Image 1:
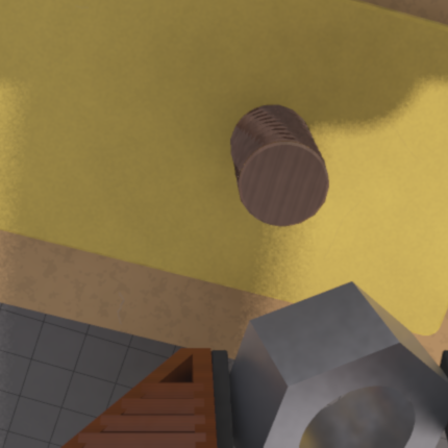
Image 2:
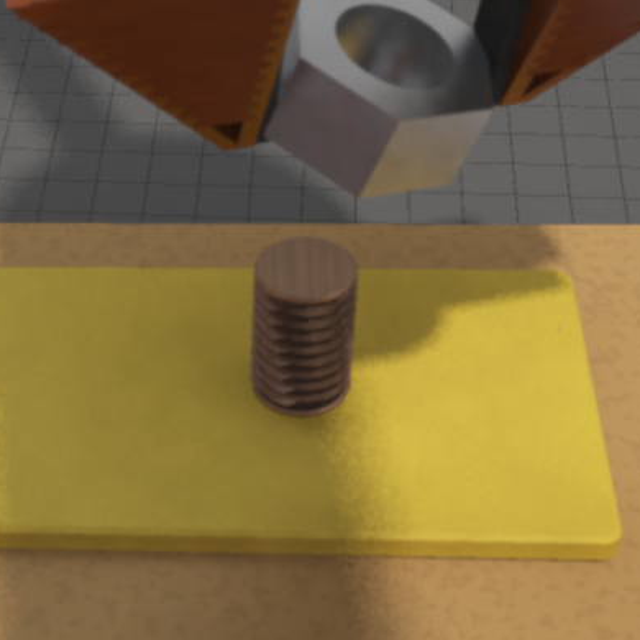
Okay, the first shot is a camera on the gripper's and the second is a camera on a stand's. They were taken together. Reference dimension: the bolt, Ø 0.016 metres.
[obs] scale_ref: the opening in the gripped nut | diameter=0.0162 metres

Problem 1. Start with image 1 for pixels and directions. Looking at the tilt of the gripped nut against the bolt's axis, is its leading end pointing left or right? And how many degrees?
left, 13°
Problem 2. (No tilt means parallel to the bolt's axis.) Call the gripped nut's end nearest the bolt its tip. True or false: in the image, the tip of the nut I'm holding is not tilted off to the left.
False
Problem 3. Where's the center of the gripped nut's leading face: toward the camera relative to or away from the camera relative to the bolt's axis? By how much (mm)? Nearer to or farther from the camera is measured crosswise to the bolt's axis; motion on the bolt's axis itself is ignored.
away, 14 mm
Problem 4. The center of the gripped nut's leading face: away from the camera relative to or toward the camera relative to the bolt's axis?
away
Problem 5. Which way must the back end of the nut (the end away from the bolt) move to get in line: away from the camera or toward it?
Toward it
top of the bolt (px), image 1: (284, 185)
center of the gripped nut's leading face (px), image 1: (314, 368)
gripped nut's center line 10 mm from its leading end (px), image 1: (345, 417)
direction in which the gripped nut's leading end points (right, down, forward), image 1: [-0.28, -0.45, 0.85]
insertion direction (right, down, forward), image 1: [0.00, -0.31, 0.95]
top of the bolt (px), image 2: (306, 266)
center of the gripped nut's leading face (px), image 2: (355, 124)
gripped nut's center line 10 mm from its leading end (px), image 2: (384, 67)
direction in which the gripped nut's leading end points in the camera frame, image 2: [-0.25, 0.63, 0.74]
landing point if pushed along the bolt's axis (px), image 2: (341, 326)
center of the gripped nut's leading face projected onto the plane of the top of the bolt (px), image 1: (286, 262)
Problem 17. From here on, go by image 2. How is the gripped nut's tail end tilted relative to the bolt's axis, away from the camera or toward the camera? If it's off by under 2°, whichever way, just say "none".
toward
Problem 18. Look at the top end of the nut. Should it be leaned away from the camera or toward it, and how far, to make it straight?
Away from the camera, 4 degrees
